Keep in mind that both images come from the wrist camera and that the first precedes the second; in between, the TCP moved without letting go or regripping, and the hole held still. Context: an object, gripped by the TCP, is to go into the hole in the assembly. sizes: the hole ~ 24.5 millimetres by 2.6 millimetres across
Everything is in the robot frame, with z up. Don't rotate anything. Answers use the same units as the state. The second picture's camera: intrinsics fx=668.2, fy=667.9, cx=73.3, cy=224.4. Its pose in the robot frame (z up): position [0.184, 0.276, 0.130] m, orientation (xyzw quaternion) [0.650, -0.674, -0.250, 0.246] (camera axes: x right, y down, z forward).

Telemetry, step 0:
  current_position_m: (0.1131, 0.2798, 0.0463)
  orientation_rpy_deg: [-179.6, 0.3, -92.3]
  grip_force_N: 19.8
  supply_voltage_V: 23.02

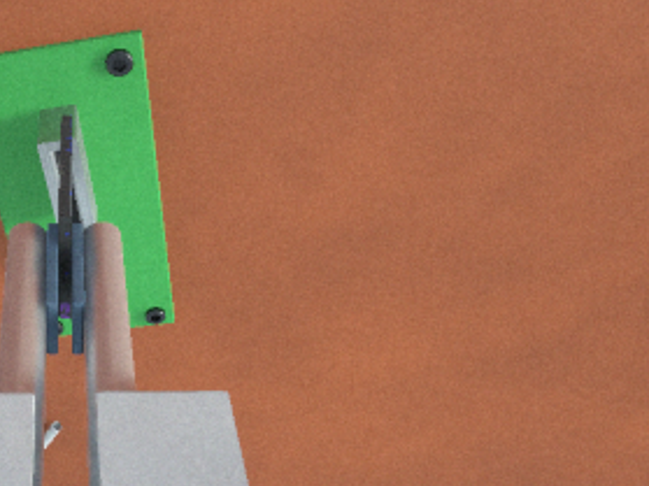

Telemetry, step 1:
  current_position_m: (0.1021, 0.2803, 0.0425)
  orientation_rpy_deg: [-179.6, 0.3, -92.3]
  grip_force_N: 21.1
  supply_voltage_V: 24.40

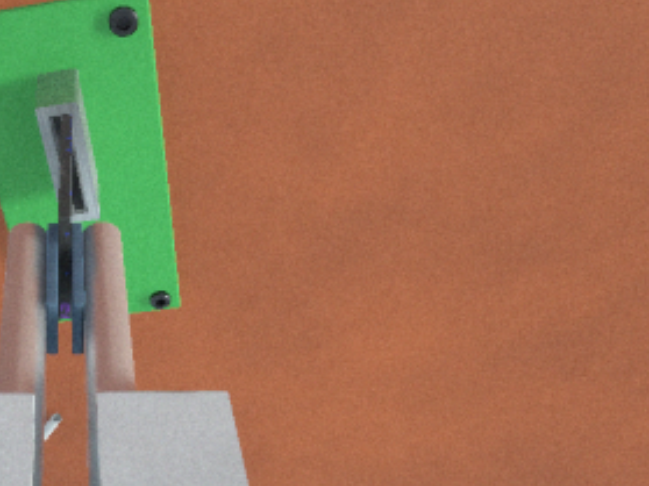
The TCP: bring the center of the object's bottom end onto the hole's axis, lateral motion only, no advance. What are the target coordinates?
(0.1011, 0.2797, 0.0425)
